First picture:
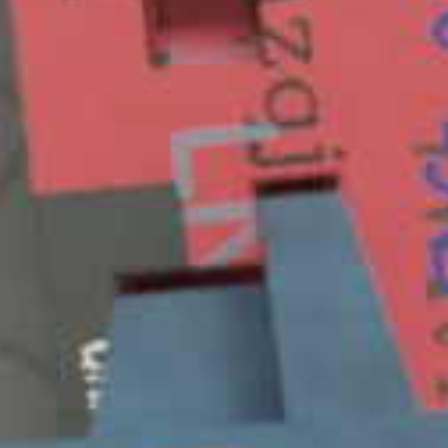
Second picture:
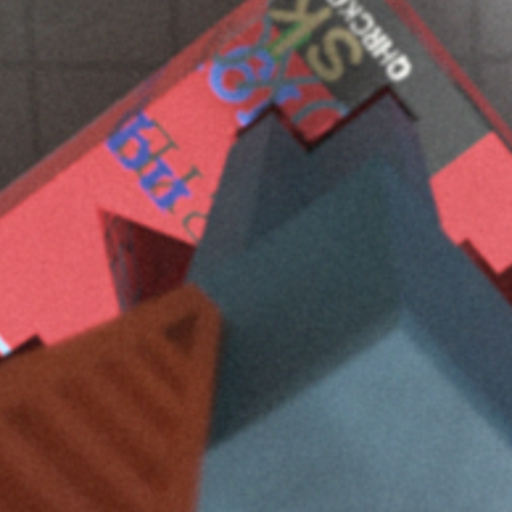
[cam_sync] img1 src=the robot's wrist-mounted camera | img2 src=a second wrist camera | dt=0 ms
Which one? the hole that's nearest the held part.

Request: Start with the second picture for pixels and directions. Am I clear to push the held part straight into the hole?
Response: Yes. It's lined up and straight, so slide it straight in.
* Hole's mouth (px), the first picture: (235, 302)
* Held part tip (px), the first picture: (236, 320)
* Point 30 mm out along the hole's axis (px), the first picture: (240, 380)
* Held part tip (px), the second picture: (339, 158)
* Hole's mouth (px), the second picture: (340, 146)
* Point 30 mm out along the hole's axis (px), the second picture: (340, 195)
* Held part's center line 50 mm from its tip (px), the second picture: (342, 255)
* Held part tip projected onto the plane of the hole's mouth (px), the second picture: (339, 147)
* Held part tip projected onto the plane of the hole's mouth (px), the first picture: (235, 302)
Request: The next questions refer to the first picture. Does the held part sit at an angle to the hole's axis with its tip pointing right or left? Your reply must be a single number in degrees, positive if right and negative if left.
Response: 0.1
